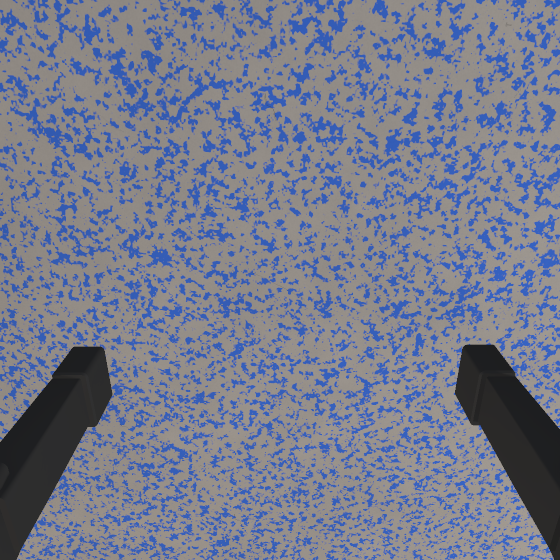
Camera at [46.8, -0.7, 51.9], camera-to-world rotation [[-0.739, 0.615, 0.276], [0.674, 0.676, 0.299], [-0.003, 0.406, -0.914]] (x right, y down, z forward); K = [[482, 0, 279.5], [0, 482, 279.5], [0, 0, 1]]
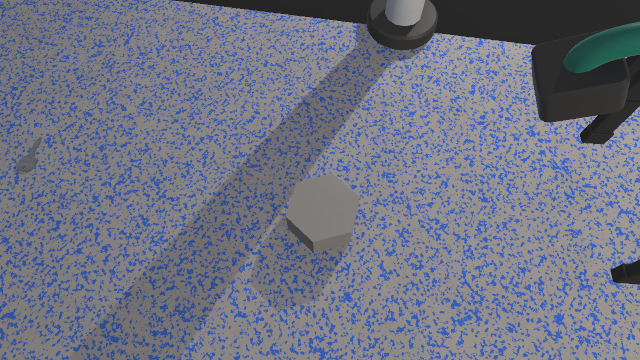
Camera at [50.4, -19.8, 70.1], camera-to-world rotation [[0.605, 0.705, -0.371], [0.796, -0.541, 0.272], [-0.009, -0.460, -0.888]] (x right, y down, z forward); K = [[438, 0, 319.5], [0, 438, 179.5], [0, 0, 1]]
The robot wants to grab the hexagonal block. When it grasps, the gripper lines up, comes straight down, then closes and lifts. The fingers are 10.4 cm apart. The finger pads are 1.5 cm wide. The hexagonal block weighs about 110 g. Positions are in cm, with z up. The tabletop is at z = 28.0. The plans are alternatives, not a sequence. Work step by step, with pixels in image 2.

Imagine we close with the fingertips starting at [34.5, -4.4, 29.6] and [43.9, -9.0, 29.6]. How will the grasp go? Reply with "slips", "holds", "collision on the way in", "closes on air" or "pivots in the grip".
Open fingertips: [349, 171] and [373, 266]
Their height above the table: 1.6 cm
Way in: clear.
The fingers overlap it by 1.8 cm from their tips.
They meet a corner or a slope.
That's too steep for friction to hold.
Answer: slips

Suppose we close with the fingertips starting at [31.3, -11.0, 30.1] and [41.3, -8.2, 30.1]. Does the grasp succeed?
Open fingertips: [279, 182] and [362, 240]
Their height above the table: 2.1 cm
Way in: clear.
The fingers overlap it by 1.3 cm from their tips.
Width at the pads: 7.3 cm
Once gripped, the pads press on it head-on.
Weight: about 110 g
Center of mass: [322, 213], 0.1 cm horizontally from the middle of where it's gripped
The pads can hold that.
Answer: Yes

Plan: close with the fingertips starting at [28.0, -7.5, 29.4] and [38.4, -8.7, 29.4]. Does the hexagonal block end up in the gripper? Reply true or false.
Open fingertips: [289, 146] and [339, 222]
Their height above the table: 1.4 cm
Way in: a finger hits the hexagonal block at [347, 211].
Answer: false

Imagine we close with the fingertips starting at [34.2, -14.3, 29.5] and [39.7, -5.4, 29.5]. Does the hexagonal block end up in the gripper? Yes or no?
Open fingertips: [269, 222] and [373, 213]
Their height above the table: 1.5 cm
Way in: clear.
The fingers overlap it by 1.9 cm from their tips.
Width at the pads: 7.1 cm
Once gripped, the pads press on it about 10° from head-on.
Weight: about 110 g
Center of mass: [322, 213], 0.5 cm horizontally from the middle of where it's gripped
The pads can hold that.
Answer: Yes

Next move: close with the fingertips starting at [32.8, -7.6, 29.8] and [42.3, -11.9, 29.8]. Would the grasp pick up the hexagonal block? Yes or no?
Open fingertips: [314, 176] and [338, 271]
Their height above the table: 1.8 cm
Way in: clear.
The fingers overlap it by 1.5 cm from their tips.
Width at the pads: 6.4 cm
Once gripped, the pads press on it head-on.
Weight: about 110 g
Center of mass: [322, 213], 0.1 cm horizontally from the middle of where it's gripped
The pads can hold that.
Answer: Yes
